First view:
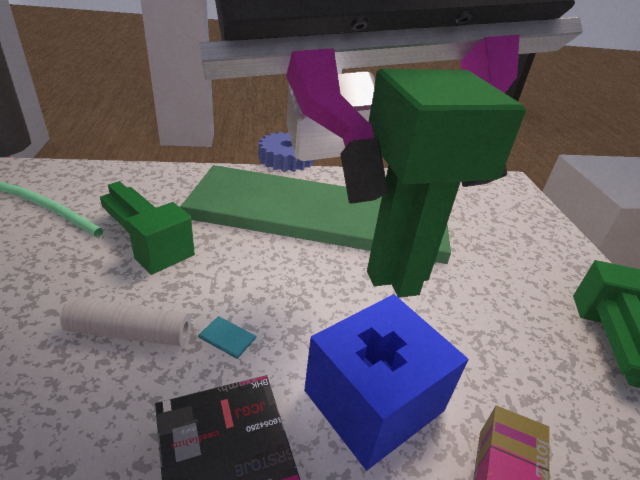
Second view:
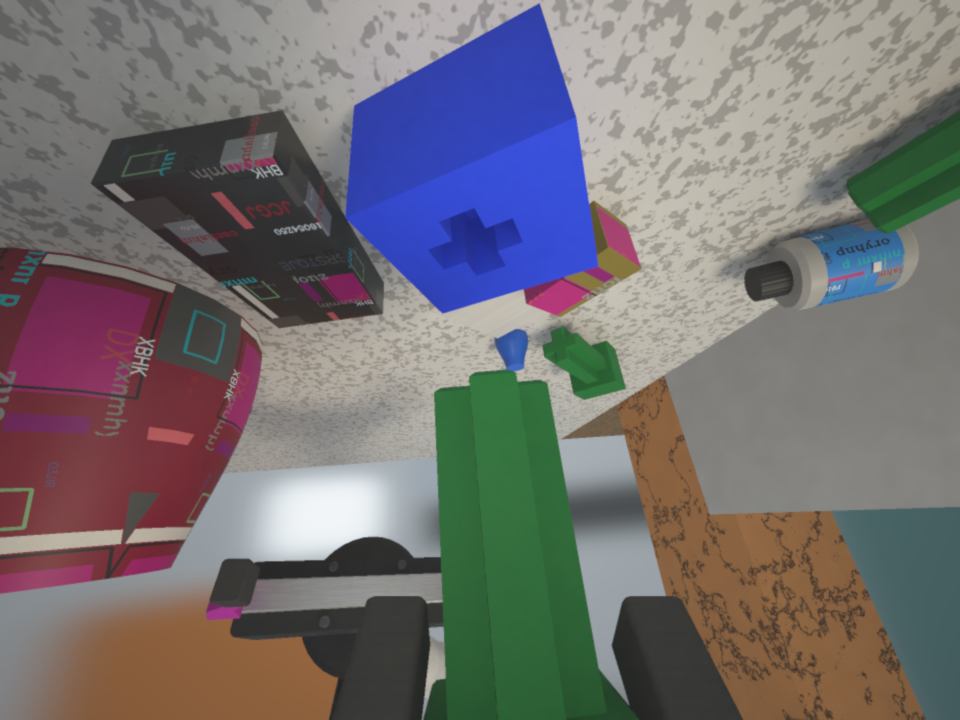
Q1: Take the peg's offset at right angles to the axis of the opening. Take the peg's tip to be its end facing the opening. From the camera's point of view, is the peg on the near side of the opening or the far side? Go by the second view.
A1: The near side.

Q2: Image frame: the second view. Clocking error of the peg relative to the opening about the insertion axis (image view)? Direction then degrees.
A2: CW 23 deg

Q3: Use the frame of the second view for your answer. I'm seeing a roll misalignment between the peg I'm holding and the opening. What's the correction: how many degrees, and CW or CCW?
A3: 23° CCW

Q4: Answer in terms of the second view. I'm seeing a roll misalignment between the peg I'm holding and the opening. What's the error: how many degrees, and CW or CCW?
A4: 23° CW
